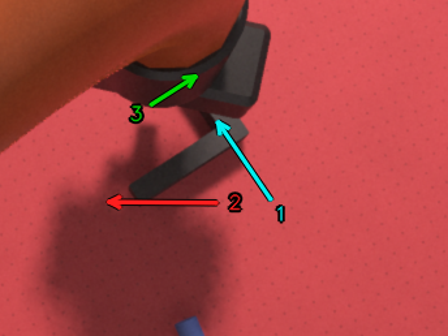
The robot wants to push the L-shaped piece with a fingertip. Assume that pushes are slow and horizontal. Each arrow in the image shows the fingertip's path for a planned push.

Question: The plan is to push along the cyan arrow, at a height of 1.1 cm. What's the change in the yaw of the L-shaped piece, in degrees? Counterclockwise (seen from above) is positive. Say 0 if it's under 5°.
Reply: 27
